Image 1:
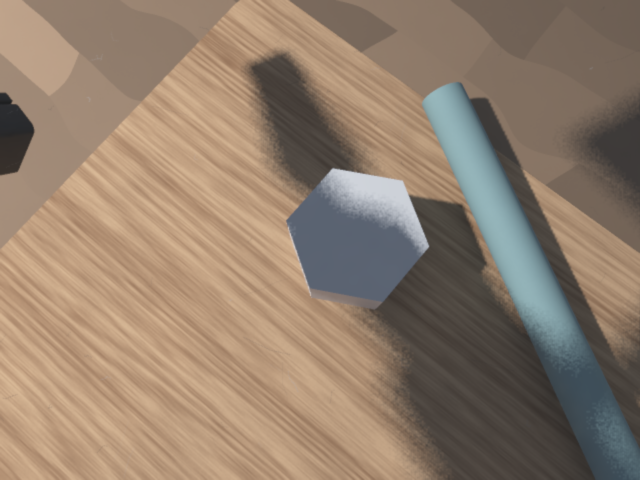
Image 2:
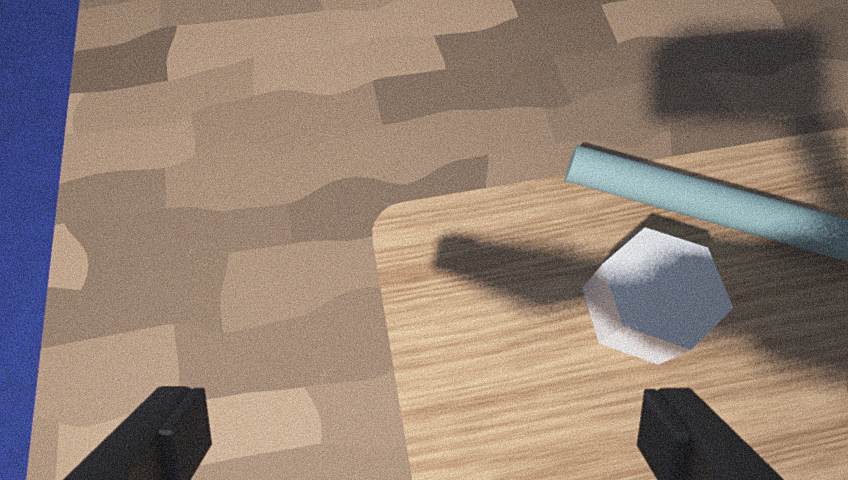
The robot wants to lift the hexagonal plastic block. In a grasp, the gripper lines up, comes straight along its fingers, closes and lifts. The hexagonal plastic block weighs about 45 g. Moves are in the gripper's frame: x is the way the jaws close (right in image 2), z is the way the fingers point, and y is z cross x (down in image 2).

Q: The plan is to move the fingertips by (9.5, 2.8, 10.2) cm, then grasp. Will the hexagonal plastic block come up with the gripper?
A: Yes
